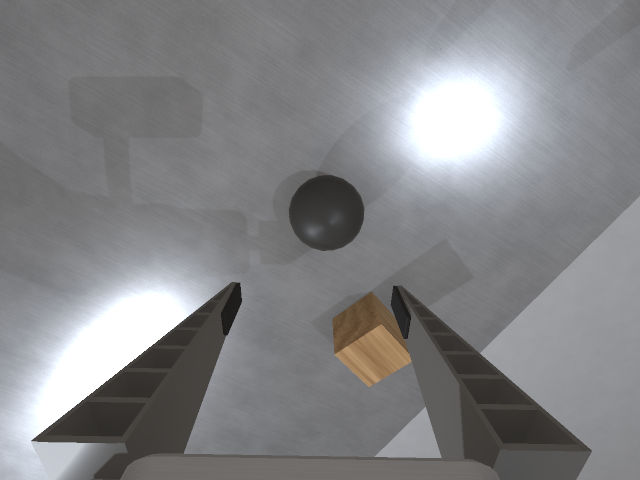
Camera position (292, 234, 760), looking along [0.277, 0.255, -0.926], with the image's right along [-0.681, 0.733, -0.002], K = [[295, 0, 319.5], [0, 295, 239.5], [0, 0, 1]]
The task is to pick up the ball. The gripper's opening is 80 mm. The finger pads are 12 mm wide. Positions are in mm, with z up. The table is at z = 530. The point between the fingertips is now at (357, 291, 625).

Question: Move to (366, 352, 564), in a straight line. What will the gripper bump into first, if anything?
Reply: Nothing

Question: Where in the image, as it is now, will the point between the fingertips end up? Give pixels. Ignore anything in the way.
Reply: (366, 303)

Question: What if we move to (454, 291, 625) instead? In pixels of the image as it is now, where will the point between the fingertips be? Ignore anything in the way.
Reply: (211, 391)

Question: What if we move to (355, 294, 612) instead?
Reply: (322, 283)

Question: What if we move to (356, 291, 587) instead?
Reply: (317, 261)

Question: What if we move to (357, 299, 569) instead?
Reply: (326, 257)
